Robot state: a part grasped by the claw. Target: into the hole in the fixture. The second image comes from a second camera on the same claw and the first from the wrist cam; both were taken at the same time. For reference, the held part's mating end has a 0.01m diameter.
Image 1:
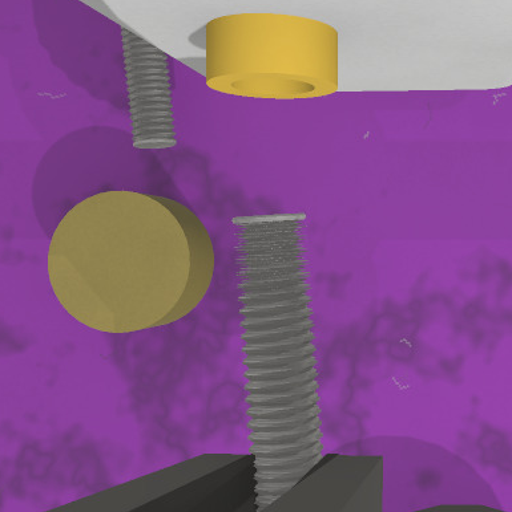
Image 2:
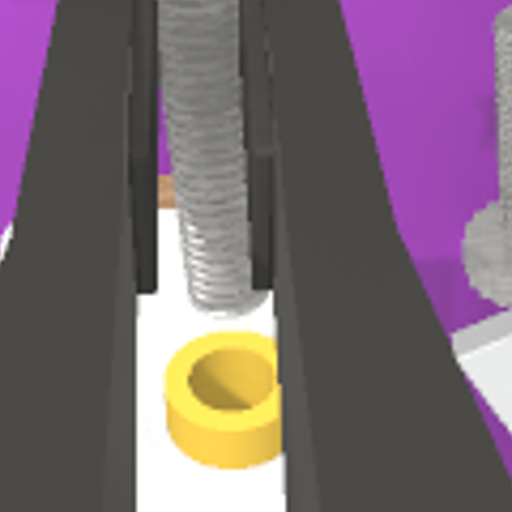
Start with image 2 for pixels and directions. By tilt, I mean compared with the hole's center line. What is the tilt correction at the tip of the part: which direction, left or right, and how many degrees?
Left, 3°
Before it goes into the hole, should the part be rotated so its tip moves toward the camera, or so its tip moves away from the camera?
It should be rotated so its tip moves away from the camera.
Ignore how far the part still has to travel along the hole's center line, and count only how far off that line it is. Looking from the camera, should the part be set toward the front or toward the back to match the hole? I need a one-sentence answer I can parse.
It should be set toward the back.
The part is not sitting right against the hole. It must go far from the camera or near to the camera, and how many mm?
Far from the camera, by 2 mm.
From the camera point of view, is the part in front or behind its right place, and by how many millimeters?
In front, 2 mm
